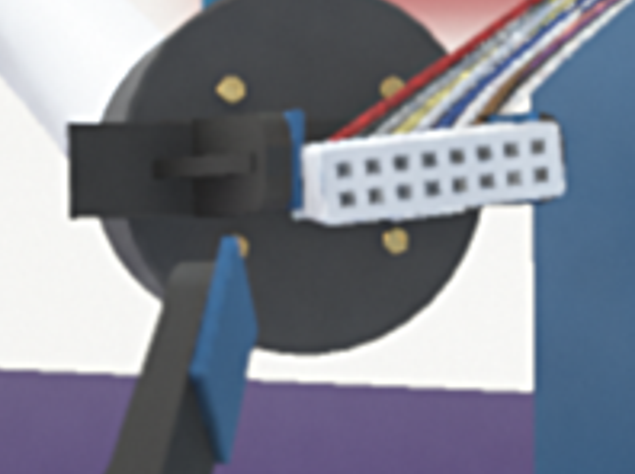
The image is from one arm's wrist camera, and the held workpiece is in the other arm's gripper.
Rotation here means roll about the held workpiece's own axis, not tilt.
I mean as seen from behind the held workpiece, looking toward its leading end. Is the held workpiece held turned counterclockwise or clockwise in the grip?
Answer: clockwise
